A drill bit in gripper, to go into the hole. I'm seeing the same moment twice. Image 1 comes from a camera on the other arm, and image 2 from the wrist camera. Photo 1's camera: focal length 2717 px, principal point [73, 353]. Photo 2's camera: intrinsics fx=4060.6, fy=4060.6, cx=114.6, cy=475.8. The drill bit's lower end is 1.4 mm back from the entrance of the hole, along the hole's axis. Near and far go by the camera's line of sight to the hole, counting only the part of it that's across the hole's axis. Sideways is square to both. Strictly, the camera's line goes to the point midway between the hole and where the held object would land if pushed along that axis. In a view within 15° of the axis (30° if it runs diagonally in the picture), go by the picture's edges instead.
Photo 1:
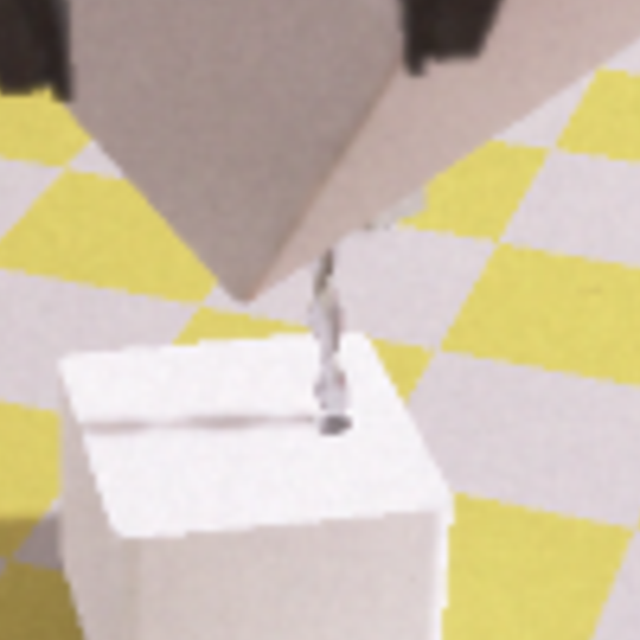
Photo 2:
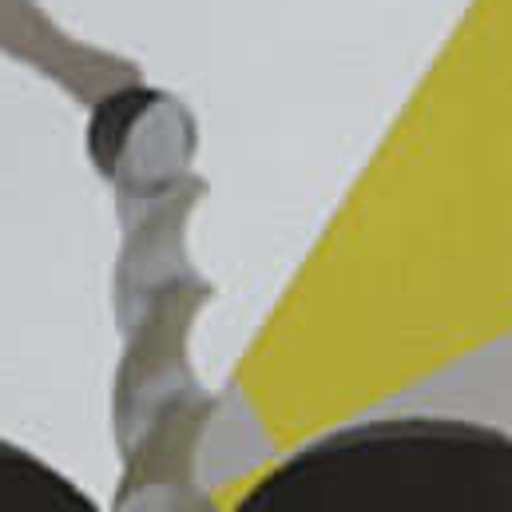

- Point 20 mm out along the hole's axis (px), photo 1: [337, 270]
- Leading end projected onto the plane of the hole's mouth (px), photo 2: [156, 129]
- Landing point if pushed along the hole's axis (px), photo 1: [331, 419]
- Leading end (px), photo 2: [162, 141]

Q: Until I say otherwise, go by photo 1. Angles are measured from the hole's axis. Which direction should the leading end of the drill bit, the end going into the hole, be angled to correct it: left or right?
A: left

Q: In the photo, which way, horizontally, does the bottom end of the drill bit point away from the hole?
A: Right
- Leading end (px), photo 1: [332, 409]
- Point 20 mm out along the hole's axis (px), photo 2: [228, 327]
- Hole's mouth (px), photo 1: [329, 423]
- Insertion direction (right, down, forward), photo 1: [0.00, 0.87, 0.49]
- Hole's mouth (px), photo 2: [138, 138]

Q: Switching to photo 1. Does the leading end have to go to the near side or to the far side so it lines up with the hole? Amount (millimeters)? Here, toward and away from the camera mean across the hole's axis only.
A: 0.8 mm to the near side

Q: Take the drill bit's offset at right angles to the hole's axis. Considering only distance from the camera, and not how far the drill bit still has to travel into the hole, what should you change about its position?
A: Move it closer to the camera
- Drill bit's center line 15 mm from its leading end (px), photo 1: [323, 304]

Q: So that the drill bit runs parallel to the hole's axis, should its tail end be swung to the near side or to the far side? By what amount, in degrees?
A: 8° to the far side

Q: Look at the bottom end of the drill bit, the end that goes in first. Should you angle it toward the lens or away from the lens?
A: toward

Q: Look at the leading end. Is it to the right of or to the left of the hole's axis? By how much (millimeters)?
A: 0.3 mm right

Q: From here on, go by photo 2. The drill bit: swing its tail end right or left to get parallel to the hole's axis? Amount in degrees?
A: 9° right
